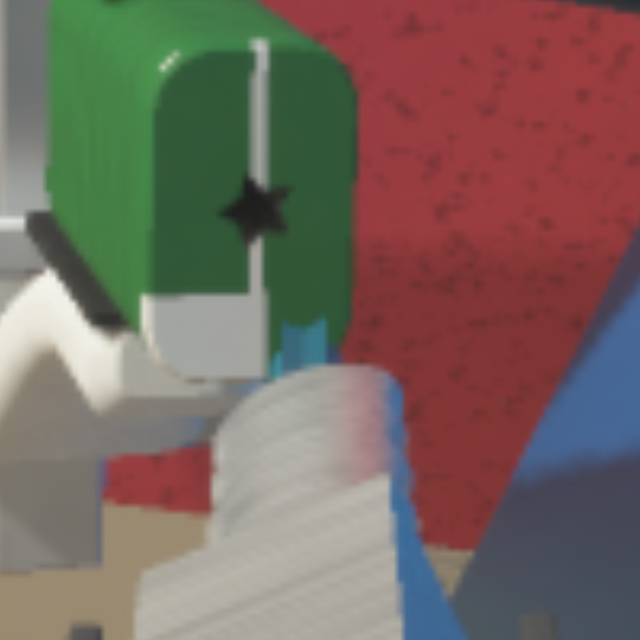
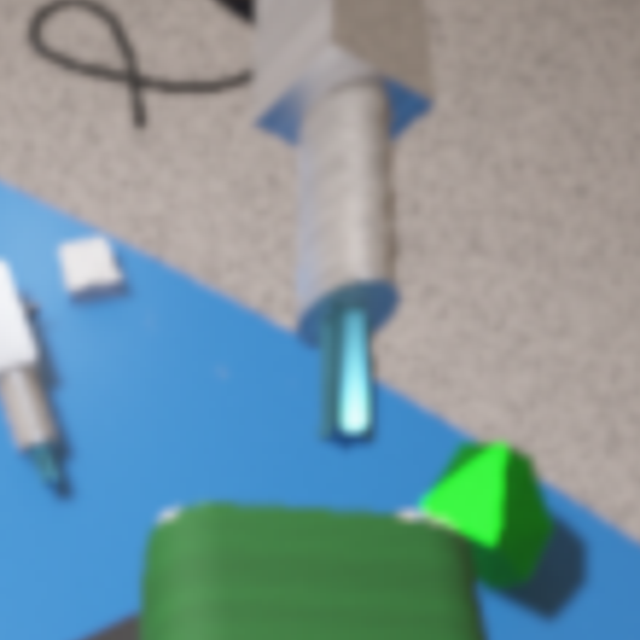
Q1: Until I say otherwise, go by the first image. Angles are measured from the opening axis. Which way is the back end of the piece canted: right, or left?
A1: It's canted left.
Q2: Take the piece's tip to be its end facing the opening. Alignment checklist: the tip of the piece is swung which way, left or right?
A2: right
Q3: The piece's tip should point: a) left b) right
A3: a
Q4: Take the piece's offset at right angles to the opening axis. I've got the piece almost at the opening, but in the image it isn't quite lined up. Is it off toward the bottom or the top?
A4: bottom
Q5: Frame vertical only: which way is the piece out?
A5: Toward the bottom
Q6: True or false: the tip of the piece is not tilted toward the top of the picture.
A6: False
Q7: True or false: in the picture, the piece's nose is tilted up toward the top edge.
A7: True
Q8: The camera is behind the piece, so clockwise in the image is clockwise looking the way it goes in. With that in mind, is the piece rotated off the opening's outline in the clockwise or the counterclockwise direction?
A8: It's rotated off in the counterclockwise direction.
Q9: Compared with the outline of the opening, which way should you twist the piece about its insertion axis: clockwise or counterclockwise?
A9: Twist it clockwise.
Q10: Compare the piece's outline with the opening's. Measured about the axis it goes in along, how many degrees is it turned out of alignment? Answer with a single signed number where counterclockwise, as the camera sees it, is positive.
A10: +26 degrees
